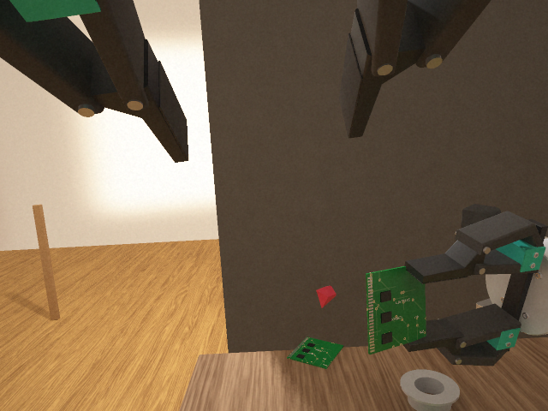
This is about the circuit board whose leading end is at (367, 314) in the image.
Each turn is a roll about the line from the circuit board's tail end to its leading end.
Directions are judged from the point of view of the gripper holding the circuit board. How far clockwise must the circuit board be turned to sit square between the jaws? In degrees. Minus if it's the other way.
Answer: -18
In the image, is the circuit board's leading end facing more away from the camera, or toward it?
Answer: Toward
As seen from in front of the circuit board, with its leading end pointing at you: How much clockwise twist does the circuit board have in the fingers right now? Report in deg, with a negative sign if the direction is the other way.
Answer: -18
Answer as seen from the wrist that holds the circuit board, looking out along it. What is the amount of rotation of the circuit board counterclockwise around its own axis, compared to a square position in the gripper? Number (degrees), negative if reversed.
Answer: -18
